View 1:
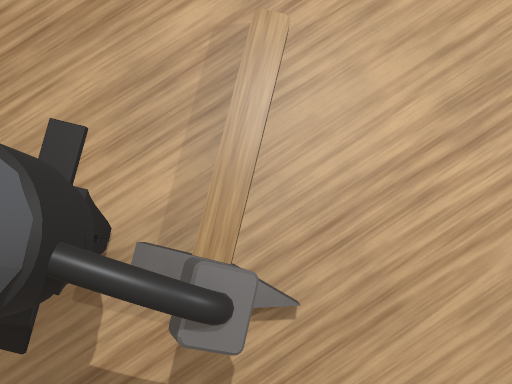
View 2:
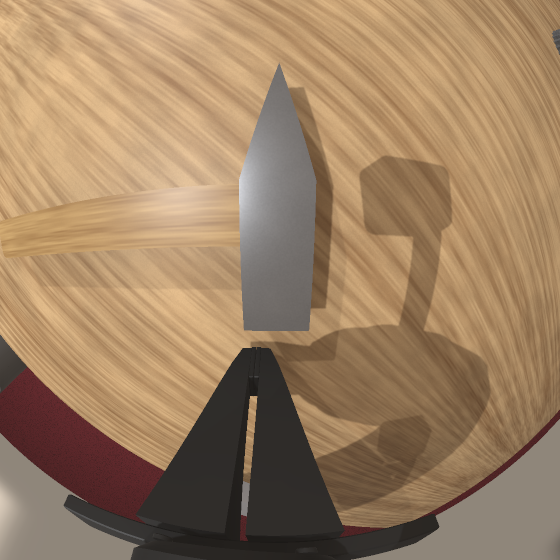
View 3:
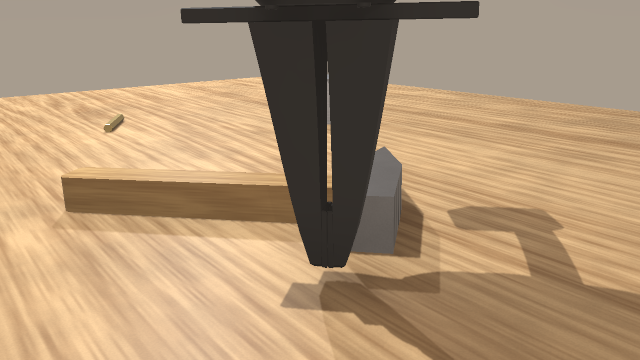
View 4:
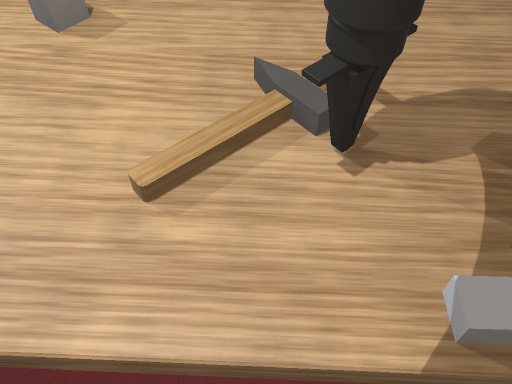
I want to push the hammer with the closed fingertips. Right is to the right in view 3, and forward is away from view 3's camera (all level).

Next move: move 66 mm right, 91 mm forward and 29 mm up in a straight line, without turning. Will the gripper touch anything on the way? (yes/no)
yes
